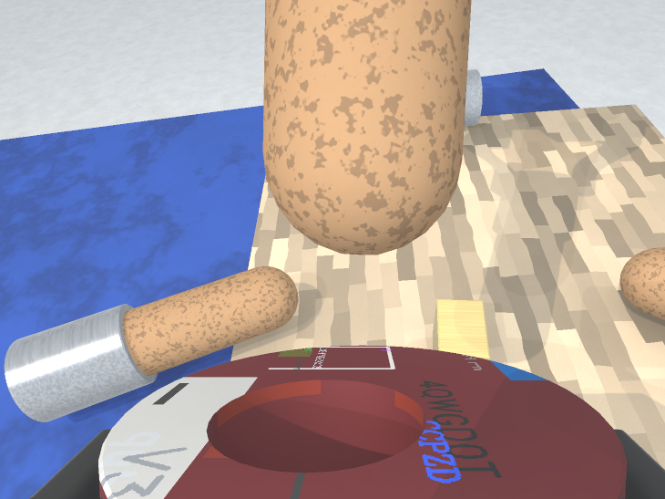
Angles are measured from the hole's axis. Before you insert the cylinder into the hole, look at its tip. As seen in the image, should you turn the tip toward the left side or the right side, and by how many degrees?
The right side, 2 degrees

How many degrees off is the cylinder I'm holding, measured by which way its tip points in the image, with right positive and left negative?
-2°

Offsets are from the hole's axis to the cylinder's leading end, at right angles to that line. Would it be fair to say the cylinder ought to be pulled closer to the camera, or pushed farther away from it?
pulled

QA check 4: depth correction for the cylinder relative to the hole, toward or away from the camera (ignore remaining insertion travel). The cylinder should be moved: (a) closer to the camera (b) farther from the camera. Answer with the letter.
a

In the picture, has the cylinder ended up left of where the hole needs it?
No

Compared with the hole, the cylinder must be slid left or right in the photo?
Left
